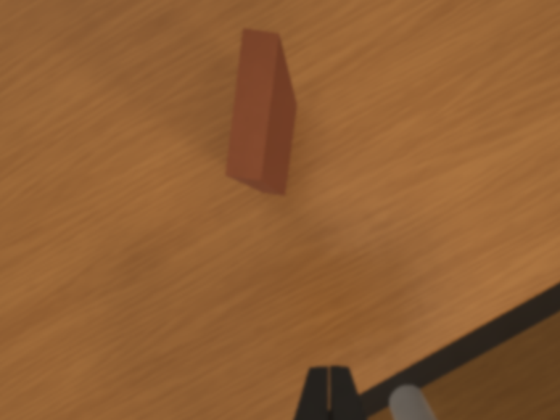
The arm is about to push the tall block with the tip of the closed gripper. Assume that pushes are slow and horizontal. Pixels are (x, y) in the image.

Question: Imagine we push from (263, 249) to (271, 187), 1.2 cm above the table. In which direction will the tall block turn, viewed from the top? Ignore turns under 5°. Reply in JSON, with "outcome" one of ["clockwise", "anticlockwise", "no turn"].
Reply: {"outcome": "no turn"}

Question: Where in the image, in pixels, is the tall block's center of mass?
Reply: (269, 132)

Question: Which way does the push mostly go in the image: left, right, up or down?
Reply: up
